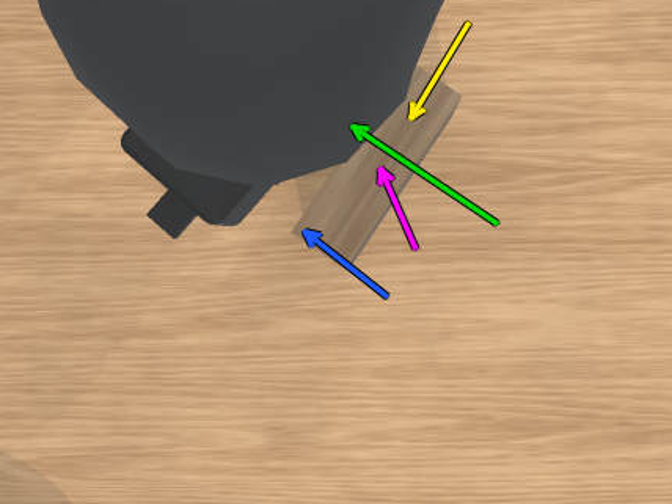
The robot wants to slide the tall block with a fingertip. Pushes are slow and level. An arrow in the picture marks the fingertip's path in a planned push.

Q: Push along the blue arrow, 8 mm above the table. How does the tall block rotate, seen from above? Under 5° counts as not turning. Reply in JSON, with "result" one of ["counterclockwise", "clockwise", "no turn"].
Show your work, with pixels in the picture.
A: The push goes from [386, 295] to [305, 232].
In the picture, it goes mostly left.
The center of mass is at [377, 170]. Projected to the push's height, it's at [378, 174].
The push's line passes below the center of mass.
Pushing left, below the center of mass, turns it clockwise.
Answer: {"result": "clockwise"}
